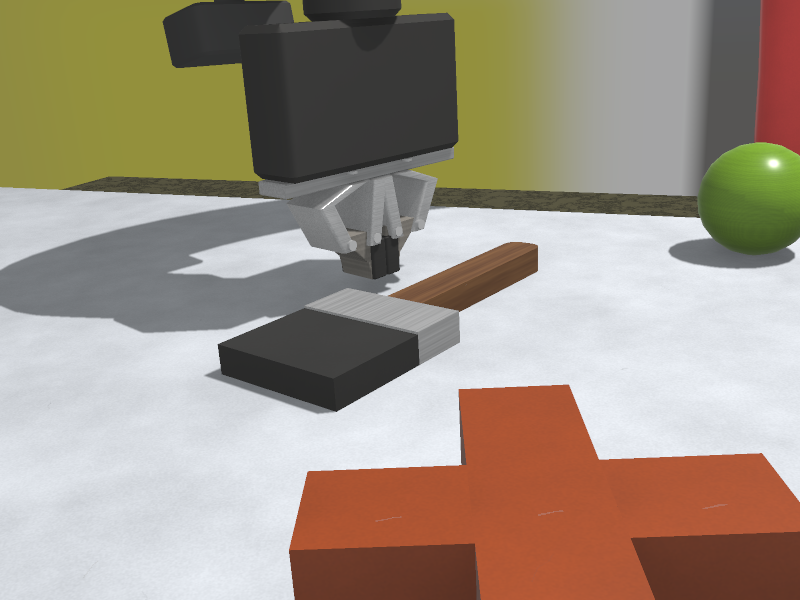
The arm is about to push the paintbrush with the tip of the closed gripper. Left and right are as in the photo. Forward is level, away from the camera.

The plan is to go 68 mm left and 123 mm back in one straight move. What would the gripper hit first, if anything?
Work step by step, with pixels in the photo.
Path of the gripper's tip: (371, 271) to (154, 390)
Height above the table: 9 mm to 9 mm
After 30 mm, a finger hits the paintbrush at (347, 287).
Answer: The paintbrush
